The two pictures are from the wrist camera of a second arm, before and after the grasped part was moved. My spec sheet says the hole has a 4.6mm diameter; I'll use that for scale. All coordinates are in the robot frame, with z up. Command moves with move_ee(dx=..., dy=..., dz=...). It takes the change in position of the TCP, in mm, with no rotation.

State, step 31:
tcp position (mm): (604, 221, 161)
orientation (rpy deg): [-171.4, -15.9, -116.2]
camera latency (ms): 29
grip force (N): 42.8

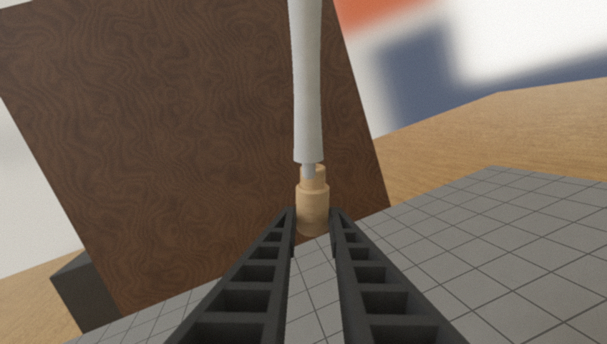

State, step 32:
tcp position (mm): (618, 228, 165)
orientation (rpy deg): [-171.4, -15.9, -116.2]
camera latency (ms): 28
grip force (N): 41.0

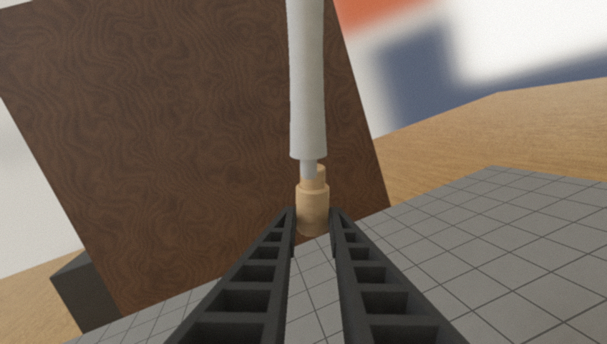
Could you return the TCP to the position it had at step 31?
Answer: move_ee(dx=-14, dy=-7, dz=-4)

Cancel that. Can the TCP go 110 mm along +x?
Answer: move_ee(dx=110, dy=0, dz=0)
